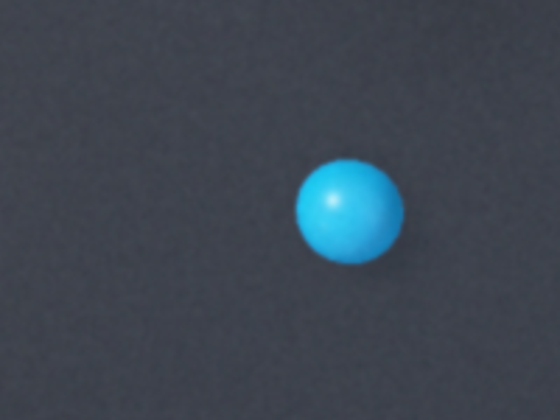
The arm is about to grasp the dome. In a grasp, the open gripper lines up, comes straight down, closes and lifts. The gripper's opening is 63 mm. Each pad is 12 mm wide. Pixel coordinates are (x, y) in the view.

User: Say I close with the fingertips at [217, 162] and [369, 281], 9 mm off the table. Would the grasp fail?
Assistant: Yes
